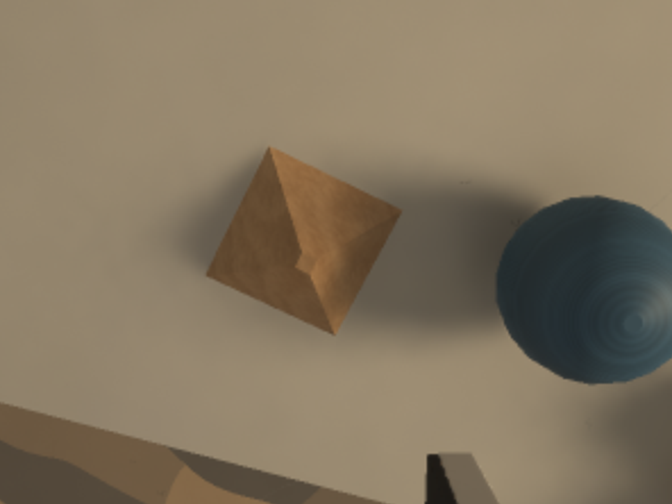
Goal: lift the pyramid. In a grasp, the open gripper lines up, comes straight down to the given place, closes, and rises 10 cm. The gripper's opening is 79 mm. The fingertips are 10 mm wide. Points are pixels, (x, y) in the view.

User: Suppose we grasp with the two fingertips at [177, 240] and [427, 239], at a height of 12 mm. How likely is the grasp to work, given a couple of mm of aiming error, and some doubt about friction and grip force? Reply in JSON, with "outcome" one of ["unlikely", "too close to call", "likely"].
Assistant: {"outcome": "unlikely"}
